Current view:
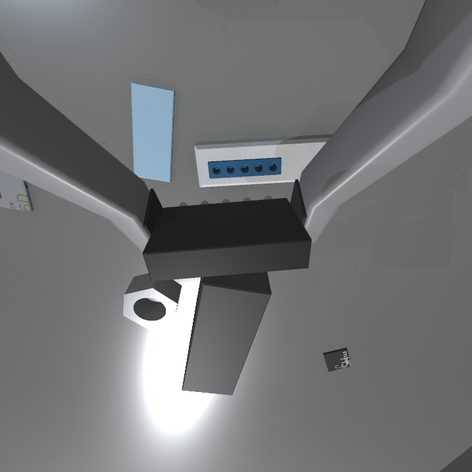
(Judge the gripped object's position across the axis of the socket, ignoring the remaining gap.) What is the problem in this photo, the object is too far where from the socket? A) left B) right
A

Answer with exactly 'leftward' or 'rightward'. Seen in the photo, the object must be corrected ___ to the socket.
rightward

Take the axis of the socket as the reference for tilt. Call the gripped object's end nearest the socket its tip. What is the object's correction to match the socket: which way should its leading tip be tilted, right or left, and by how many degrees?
Right, 2.0 degrees
